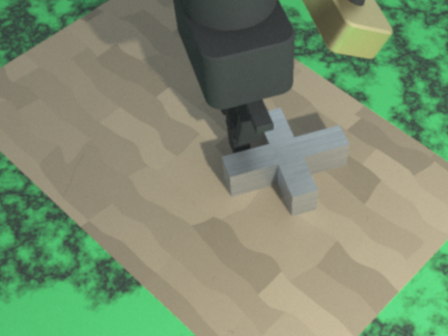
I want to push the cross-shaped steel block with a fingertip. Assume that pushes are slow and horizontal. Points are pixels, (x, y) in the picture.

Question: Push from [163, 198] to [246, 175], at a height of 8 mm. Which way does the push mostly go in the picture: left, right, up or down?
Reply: right

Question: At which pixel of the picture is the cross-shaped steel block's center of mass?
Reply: [285, 160]

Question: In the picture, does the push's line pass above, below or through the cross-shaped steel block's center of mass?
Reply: Through it

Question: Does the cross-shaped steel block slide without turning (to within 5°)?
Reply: Yes.
